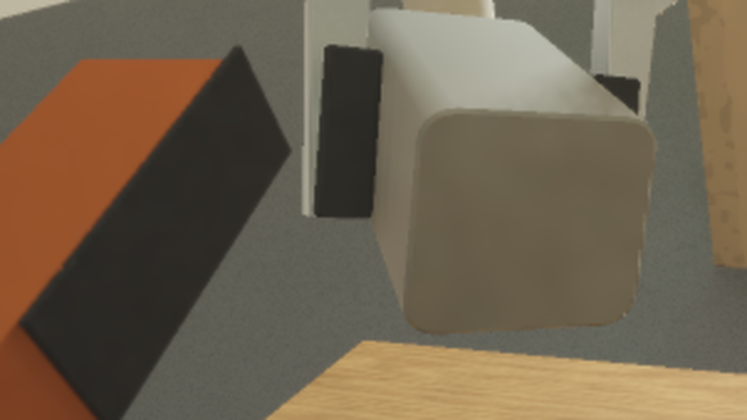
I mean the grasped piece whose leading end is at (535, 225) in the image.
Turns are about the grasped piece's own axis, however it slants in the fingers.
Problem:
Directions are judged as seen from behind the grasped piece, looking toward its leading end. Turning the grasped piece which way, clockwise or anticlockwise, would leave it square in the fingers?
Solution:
Anticlockwise
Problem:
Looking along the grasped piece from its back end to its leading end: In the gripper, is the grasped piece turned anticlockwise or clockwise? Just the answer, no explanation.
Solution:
Clockwise
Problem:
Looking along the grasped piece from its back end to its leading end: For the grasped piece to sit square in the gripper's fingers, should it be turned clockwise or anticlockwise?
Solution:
Anticlockwise
